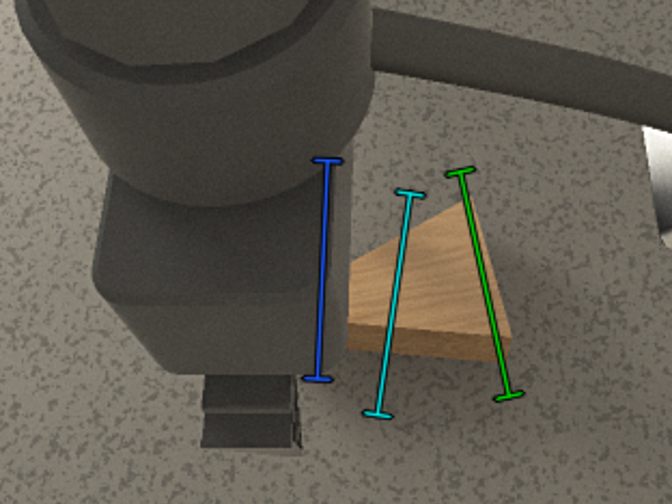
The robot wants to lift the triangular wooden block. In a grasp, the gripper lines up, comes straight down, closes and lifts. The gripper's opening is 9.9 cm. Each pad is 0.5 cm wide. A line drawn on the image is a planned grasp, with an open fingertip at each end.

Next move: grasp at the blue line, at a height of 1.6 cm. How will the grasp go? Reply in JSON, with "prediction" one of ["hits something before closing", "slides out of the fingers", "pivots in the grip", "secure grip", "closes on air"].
{"prediction": "secure grip"}
